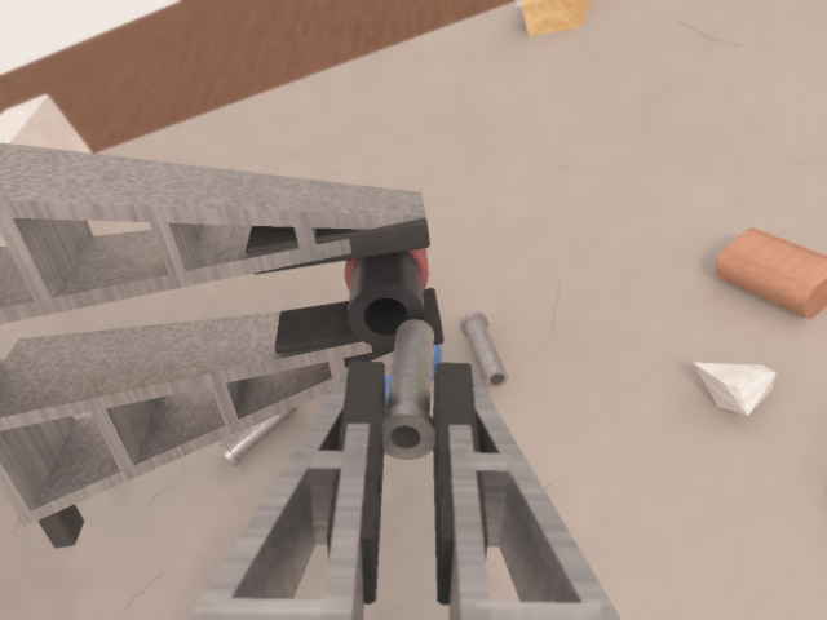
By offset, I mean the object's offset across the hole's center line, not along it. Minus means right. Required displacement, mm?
5.5 mm

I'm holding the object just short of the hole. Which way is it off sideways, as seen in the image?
Right.

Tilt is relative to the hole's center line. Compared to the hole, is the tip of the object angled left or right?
Right.

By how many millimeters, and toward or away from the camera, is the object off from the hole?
3.3 mm away from the camera.

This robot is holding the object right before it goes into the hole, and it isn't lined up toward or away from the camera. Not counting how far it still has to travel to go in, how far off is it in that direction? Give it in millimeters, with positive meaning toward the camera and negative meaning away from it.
-3.3 mm
